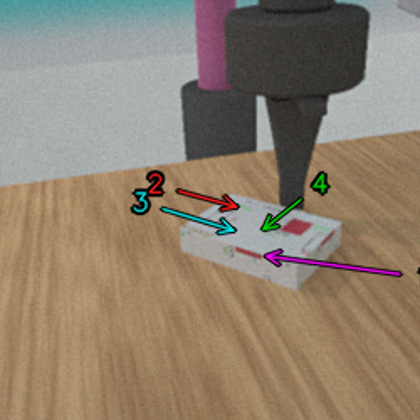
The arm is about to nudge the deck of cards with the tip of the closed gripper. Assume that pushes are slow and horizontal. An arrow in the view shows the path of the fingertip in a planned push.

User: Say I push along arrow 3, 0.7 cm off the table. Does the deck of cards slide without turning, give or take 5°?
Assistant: Yes
